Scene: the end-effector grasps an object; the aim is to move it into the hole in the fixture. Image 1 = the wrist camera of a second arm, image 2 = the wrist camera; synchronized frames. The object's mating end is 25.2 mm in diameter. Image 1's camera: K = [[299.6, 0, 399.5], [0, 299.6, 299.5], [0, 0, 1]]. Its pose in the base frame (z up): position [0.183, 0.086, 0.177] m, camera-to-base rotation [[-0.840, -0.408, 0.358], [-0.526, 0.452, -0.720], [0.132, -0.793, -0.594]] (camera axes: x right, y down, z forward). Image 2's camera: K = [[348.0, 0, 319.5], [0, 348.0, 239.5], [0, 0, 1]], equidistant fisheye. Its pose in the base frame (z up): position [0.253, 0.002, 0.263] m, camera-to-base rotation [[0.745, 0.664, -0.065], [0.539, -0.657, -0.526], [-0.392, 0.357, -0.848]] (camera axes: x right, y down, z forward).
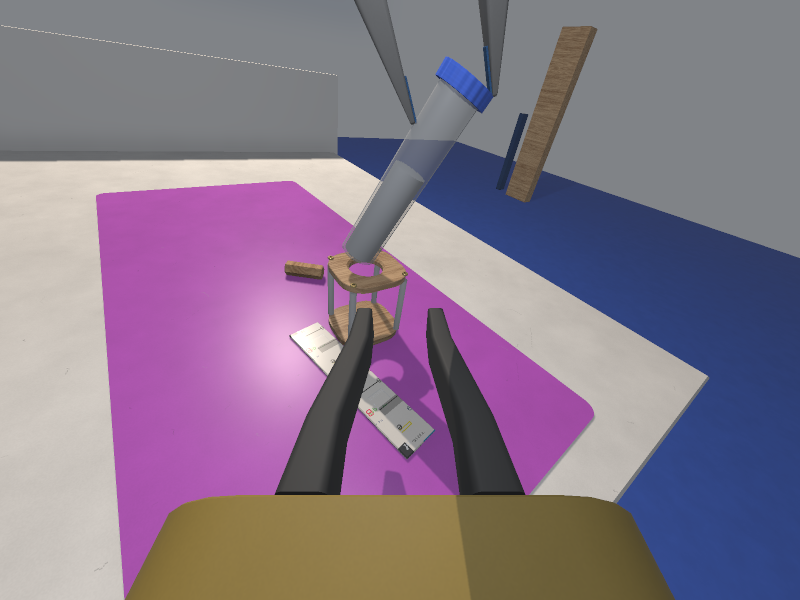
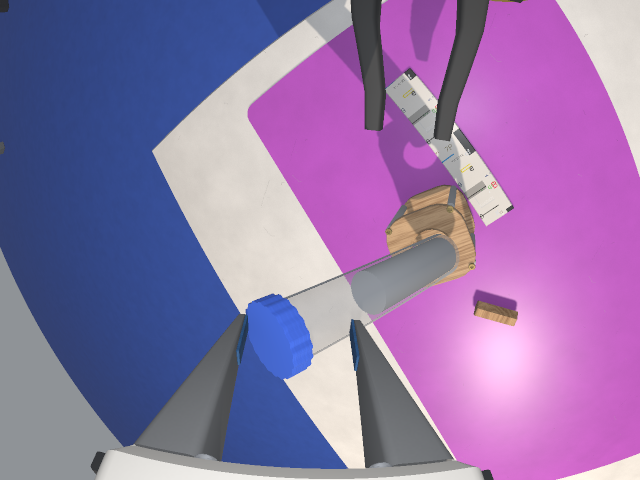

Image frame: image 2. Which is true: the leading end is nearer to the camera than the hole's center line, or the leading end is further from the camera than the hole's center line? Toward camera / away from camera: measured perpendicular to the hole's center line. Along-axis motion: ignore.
nearer
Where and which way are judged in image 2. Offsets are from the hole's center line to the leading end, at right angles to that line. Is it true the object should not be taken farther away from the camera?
No
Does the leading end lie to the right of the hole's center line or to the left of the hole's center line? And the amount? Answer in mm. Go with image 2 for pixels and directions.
right, 6.5 mm
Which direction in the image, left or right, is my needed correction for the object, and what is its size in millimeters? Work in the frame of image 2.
Left, 6.5 mm
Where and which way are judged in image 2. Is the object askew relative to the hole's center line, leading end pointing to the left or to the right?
right
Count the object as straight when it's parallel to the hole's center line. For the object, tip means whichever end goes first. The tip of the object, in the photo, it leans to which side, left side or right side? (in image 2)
right
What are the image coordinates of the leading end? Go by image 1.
[357, 254]
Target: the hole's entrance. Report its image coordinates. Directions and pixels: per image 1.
[366, 265]
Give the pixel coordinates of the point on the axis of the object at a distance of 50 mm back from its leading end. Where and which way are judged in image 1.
[395, 195]
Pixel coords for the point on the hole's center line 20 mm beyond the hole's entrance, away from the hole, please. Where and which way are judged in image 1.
[368, 241]
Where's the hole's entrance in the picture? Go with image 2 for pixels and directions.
[432, 250]
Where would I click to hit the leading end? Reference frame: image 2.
[441, 254]
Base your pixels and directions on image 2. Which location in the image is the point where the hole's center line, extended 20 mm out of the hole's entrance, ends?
[428, 263]
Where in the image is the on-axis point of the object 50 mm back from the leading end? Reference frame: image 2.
[391, 281]
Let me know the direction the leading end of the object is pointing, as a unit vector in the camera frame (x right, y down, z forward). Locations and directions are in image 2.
[0.75, -0.23, 0.62]
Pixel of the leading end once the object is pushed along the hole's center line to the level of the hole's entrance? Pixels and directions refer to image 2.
[443, 247]
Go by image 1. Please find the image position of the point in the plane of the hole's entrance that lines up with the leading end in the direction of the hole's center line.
[356, 267]
